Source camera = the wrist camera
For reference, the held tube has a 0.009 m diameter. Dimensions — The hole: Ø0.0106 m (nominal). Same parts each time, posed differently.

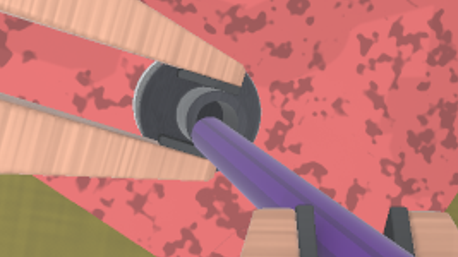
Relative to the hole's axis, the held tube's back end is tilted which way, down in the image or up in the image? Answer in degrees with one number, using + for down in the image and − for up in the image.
3
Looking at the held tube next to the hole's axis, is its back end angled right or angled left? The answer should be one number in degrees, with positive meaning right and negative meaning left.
2
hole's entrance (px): (217, 122)
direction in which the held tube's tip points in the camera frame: [-0.21, -0.24, 0.95]

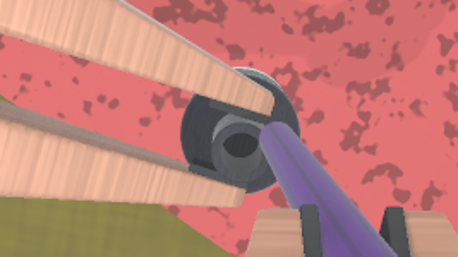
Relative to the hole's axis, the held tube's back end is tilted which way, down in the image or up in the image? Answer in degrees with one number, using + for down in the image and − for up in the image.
0
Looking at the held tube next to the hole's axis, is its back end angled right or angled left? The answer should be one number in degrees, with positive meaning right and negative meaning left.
2
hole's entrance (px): (241, 153)
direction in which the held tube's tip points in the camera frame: [-0.07, -0.24, 0.97]

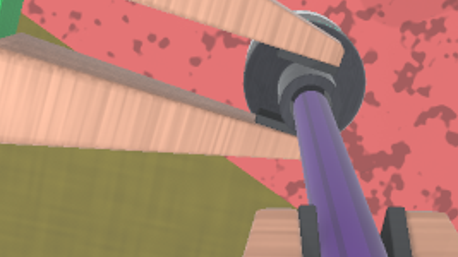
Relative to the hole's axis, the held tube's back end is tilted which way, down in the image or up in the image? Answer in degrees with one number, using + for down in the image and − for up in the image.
0
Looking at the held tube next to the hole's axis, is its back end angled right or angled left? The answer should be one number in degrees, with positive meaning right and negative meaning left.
0
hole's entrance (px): (310, 105)
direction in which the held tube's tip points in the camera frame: [0.00, -0.30, 0.95]

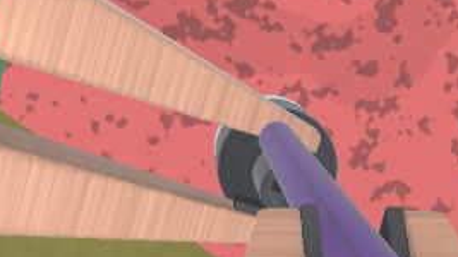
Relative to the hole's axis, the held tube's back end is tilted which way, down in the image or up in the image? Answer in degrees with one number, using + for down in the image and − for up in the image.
0
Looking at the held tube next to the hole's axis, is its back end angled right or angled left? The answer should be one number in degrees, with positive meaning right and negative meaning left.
0
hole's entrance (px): (290, 192)
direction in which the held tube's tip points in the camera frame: [-0.07, -0.24, 0.97]
